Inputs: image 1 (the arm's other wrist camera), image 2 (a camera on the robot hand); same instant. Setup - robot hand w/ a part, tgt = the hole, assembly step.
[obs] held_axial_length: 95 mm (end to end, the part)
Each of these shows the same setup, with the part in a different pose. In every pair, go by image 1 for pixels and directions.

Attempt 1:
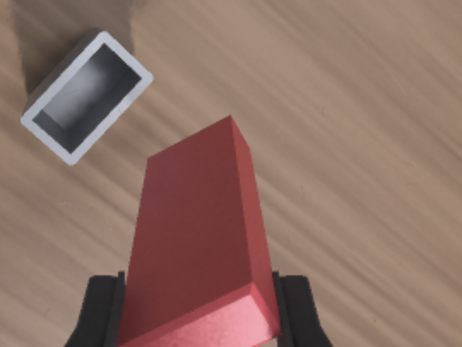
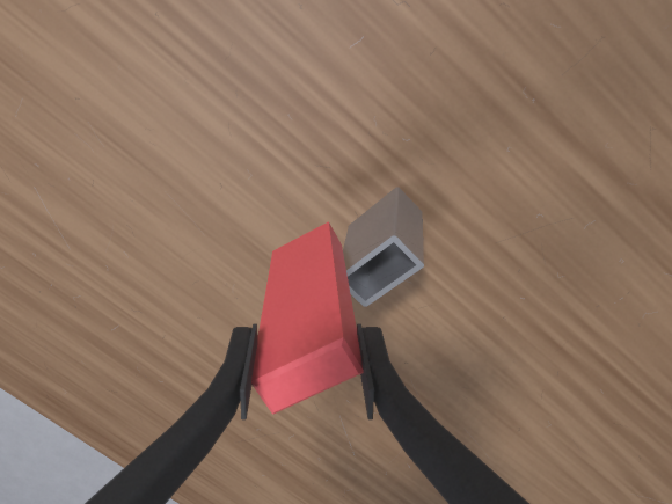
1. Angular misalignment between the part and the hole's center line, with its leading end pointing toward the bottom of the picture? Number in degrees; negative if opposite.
-9
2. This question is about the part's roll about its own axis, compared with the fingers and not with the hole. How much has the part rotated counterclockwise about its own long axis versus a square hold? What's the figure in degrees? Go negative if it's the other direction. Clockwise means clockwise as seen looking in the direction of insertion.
29
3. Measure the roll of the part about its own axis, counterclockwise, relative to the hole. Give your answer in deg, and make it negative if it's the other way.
-16
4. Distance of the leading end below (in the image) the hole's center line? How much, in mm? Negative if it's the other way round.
14.5
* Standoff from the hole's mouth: 8.0 mm

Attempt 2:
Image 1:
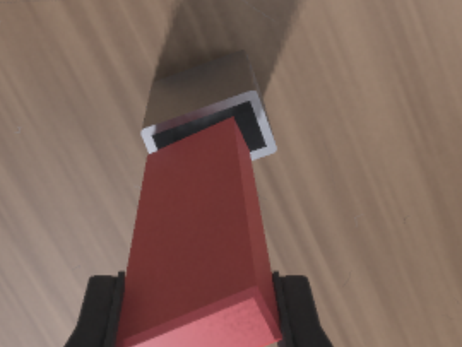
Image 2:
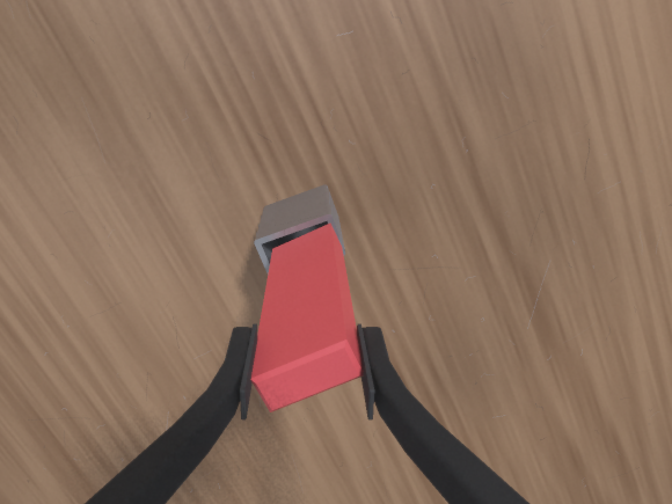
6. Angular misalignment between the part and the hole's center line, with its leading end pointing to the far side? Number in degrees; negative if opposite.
0
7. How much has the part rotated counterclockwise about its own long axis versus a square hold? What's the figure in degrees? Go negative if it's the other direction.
25
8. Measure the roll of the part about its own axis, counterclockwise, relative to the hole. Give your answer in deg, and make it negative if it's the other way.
5
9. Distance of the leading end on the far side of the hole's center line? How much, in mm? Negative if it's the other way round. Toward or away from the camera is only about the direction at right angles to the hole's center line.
1.9
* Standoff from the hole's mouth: 3.7 mm

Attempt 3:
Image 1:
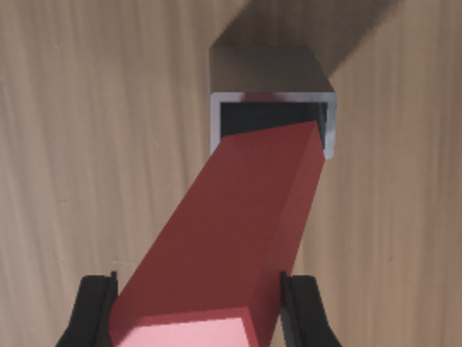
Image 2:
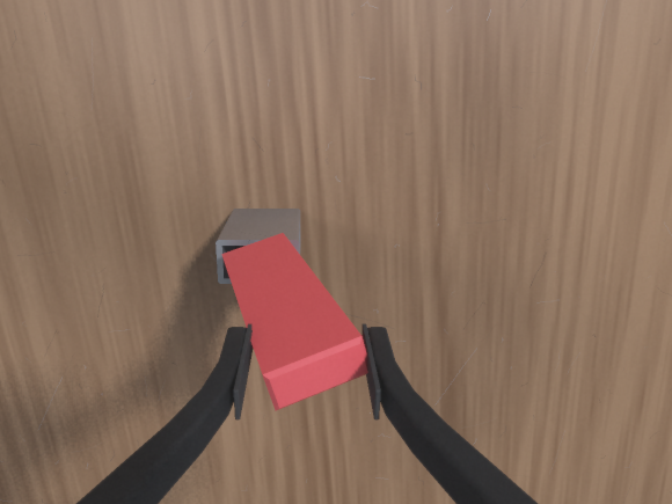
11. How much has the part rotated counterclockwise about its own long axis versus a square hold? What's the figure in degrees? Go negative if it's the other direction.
16
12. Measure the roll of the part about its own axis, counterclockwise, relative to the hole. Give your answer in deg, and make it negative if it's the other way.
16
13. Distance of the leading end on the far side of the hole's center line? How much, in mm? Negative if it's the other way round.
4.5
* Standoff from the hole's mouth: 3.4 mm

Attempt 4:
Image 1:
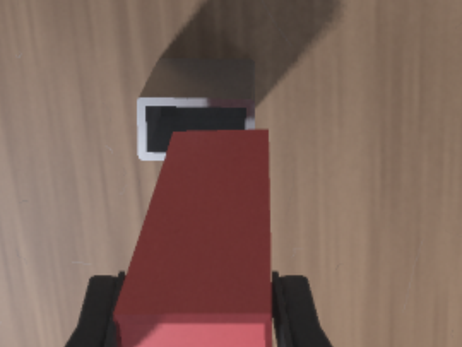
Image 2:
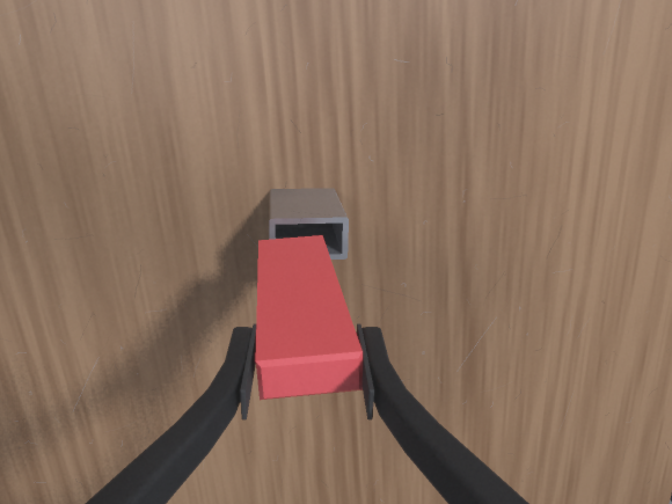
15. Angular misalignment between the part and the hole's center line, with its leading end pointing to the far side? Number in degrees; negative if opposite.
-1
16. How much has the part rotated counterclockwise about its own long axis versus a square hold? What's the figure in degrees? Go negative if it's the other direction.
3
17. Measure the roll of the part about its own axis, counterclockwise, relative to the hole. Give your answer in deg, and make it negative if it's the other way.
3
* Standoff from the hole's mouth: 13.6 mm
